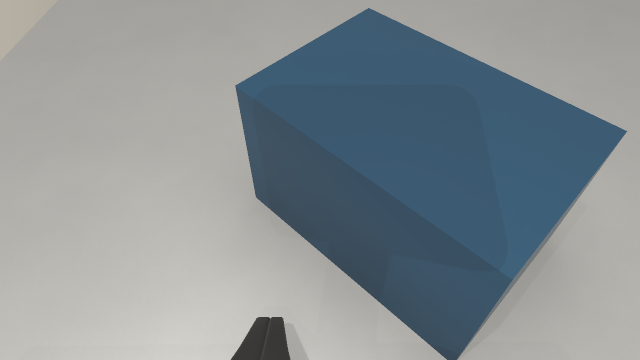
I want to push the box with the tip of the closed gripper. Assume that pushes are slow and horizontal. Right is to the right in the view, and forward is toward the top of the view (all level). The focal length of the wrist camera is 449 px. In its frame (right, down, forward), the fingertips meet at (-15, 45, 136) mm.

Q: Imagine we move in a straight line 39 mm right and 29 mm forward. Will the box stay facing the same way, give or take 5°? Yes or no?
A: No

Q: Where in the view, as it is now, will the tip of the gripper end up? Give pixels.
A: (390, 245)

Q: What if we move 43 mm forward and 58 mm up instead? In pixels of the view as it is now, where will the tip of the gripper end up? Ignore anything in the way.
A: (262, 83)

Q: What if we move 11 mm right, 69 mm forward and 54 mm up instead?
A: (307, 38)

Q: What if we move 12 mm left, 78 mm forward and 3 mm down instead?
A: (254, 148)

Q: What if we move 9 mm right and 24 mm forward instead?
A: (301, 257)

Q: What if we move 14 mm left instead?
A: (225, 327)

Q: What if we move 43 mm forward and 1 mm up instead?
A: (278, 211)
